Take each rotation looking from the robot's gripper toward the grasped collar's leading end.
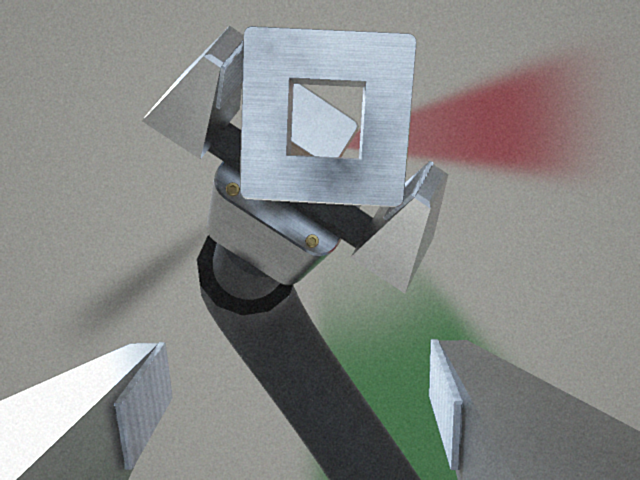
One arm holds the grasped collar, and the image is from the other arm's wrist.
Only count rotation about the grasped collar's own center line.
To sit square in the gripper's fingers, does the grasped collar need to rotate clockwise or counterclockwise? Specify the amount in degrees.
Counterclockwise, 30°
